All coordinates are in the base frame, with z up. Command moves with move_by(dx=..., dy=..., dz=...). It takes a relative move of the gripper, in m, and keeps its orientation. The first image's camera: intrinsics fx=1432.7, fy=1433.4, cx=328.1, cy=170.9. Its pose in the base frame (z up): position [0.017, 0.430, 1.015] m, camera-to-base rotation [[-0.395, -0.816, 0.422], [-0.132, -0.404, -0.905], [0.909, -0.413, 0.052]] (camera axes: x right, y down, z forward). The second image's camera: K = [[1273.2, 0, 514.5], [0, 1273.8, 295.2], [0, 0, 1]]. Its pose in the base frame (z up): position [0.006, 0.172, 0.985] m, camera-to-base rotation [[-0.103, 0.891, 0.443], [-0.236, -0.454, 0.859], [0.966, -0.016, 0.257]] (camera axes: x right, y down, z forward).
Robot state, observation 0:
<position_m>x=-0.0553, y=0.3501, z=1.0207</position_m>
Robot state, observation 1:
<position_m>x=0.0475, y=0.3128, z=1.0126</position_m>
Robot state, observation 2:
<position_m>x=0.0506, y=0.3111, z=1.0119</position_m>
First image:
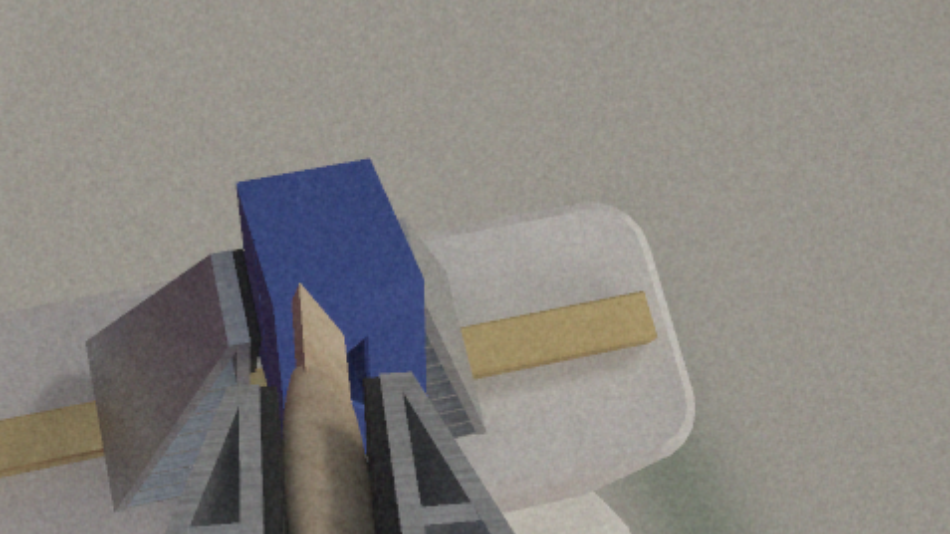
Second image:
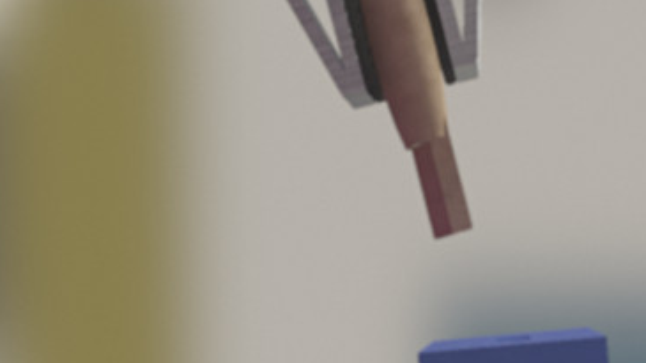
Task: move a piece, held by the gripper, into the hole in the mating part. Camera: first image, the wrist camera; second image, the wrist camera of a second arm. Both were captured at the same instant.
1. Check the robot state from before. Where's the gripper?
x=0.0506, y=0.3111, z=1.0119
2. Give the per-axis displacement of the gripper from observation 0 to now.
x=0.1059, y=-0.0390, z=-0.0088
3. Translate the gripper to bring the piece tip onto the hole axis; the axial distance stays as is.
move_by(dx=-0.0102, dy=-0.0191, dz=0.0004)
